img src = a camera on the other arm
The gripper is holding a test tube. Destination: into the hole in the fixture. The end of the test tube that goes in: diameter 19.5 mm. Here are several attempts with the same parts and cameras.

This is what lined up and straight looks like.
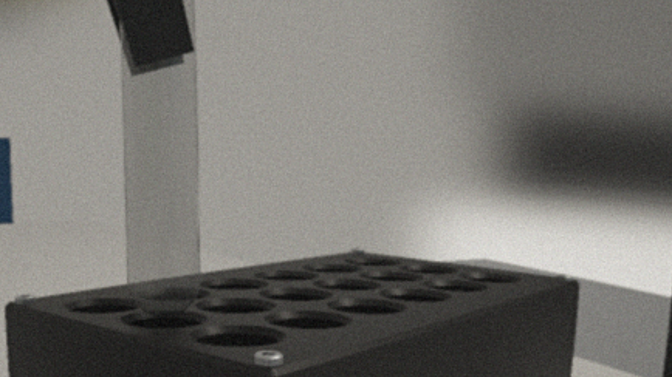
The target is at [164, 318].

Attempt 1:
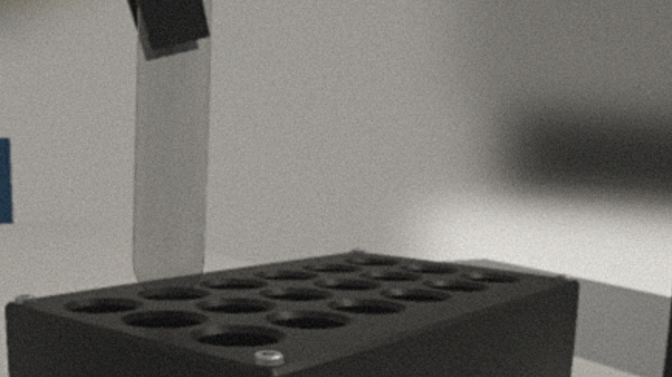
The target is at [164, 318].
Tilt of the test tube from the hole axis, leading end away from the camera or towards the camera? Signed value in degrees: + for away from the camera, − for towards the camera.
+1
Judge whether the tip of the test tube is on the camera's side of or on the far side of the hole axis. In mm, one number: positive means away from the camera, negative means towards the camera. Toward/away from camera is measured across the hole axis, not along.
+4

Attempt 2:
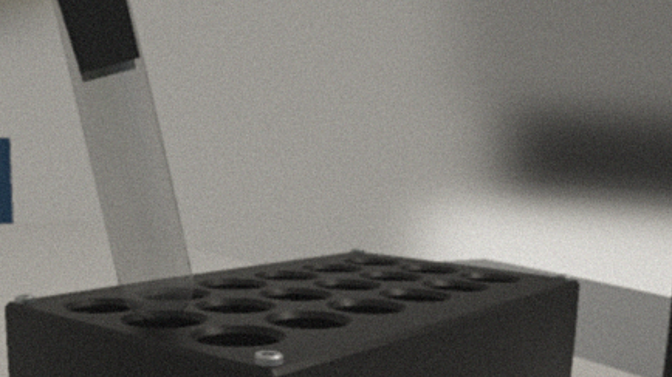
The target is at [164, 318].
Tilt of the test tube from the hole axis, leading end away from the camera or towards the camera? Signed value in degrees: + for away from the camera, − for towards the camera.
+1
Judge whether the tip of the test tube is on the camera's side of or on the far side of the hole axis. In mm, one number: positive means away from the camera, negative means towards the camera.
-2

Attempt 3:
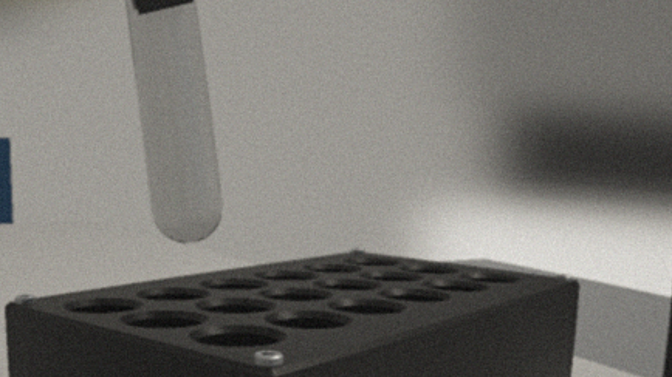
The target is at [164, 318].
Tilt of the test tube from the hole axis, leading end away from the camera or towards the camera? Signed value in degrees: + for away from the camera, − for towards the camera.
-7
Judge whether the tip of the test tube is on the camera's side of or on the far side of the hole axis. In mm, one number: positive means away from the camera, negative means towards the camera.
+7

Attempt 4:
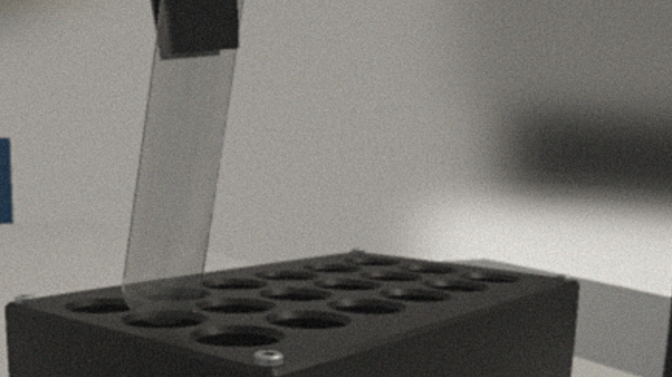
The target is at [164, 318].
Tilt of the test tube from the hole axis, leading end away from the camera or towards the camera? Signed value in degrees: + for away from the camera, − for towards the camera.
+2
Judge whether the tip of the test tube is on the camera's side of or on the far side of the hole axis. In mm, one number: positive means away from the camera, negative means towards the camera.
-15

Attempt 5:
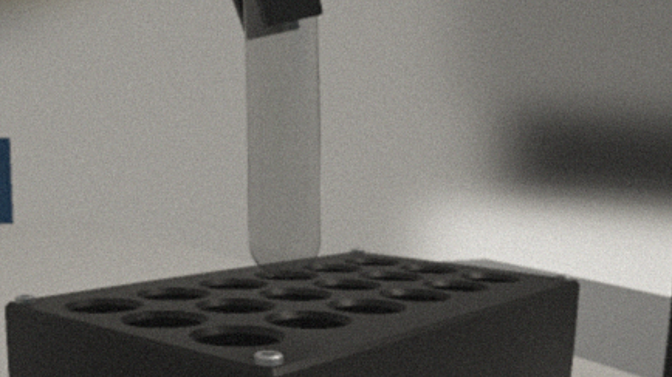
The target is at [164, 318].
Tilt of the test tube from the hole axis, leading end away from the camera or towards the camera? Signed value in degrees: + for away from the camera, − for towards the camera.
0

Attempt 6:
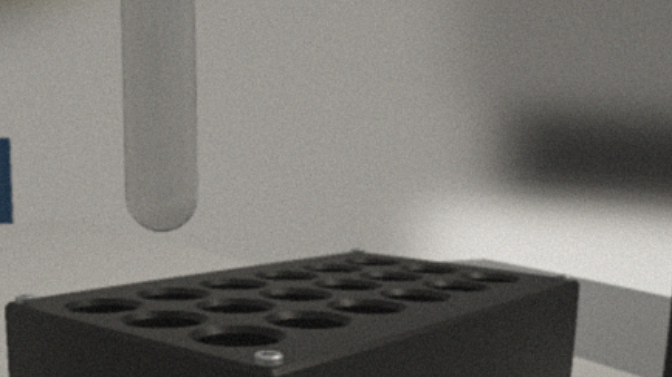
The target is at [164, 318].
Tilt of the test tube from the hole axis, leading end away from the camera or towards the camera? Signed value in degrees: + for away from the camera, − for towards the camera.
+2
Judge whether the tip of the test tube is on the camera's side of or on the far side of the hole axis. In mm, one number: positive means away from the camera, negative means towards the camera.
+5

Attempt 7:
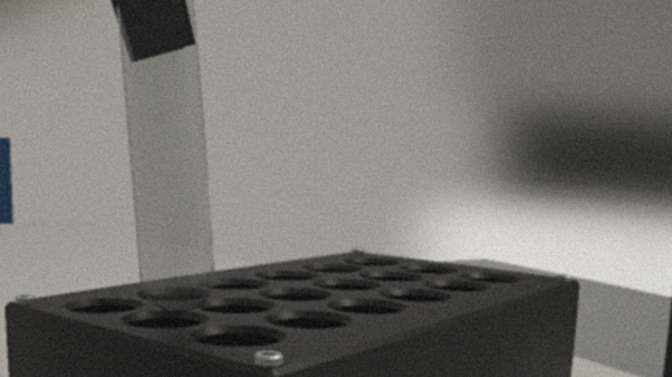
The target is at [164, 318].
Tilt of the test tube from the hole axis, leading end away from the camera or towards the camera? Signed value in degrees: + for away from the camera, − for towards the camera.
+1
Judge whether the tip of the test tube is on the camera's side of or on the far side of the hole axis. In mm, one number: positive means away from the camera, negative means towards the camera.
-5
